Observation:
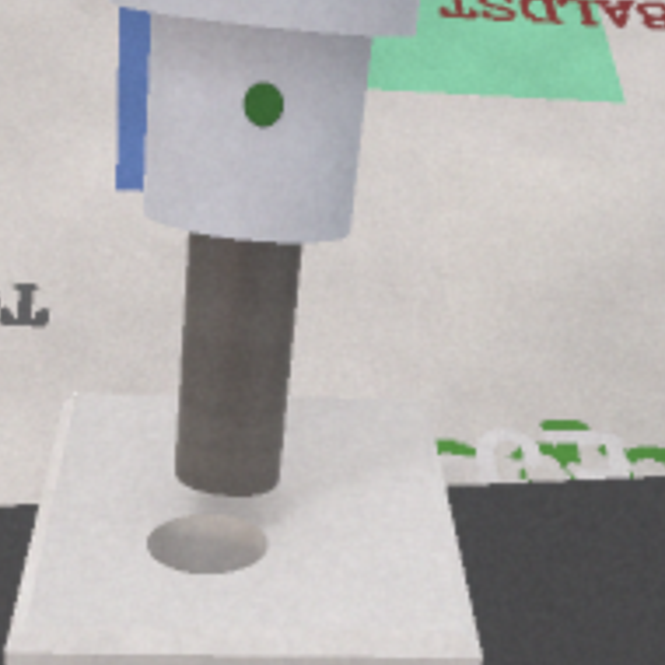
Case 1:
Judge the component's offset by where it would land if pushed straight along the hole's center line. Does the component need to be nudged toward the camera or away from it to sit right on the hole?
Toward it
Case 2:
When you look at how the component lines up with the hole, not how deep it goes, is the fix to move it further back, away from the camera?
No
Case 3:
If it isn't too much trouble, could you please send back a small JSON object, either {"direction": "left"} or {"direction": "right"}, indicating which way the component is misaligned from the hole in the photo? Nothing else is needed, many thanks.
{"direction": "right"}
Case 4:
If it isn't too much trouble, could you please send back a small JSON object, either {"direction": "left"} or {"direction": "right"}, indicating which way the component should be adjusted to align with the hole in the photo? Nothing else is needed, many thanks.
{"direction": "left"}
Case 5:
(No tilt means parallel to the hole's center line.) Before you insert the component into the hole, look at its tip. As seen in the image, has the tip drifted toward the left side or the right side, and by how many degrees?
The left side, 5 degrees
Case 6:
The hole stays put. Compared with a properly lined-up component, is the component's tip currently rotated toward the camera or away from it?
The tip is rotated 8° toward the camera.
